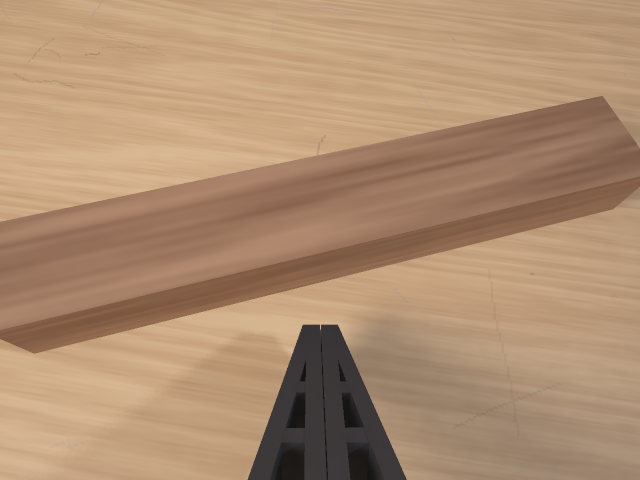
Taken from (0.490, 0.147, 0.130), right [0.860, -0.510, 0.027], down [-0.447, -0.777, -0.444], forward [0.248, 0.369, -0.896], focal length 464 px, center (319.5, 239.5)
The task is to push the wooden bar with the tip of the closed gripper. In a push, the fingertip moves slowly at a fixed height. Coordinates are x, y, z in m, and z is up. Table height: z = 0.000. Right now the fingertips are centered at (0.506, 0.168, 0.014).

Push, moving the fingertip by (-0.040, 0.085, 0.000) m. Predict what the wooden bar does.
It slides, and turns clockwise by about 25° (seen from above).

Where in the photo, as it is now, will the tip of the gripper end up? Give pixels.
(55, 174)
